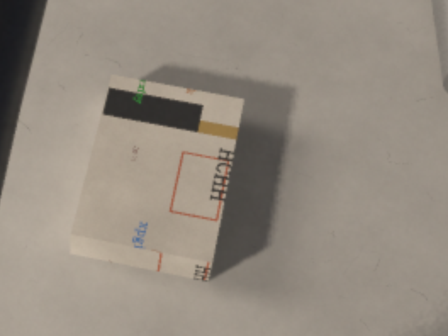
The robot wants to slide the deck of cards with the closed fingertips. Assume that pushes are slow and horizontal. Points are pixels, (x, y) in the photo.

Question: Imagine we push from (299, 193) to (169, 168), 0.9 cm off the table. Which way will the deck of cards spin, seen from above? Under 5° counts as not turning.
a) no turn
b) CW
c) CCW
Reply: c
